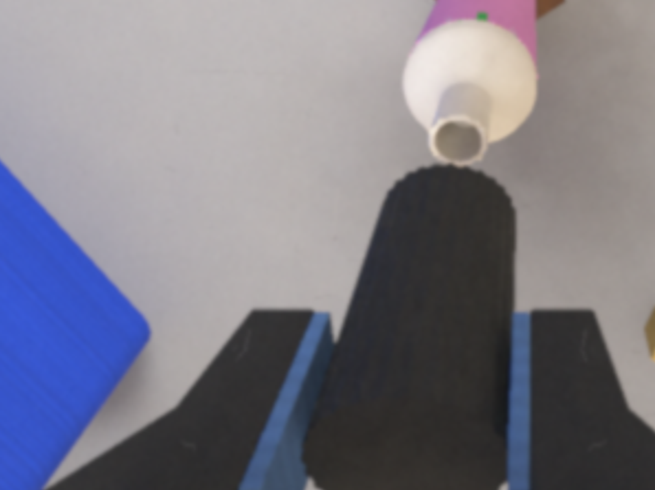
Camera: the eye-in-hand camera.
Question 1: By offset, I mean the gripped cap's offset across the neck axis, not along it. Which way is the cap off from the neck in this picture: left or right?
right
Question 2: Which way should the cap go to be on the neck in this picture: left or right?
left
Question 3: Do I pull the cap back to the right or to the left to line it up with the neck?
left
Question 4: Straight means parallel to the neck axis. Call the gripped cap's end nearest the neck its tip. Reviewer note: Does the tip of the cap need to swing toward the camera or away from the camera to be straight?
The tip needs to swing 3° away from the camera.
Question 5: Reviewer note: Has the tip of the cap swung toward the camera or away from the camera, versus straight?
The tip has swung 3° toward the camera.
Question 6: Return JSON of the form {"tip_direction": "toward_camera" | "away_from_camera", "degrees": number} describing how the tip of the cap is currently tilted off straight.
{"tip_direction": "toward_camera", "degrees": 3}
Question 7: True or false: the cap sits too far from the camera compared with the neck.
False
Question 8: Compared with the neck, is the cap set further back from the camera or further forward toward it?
Further forward
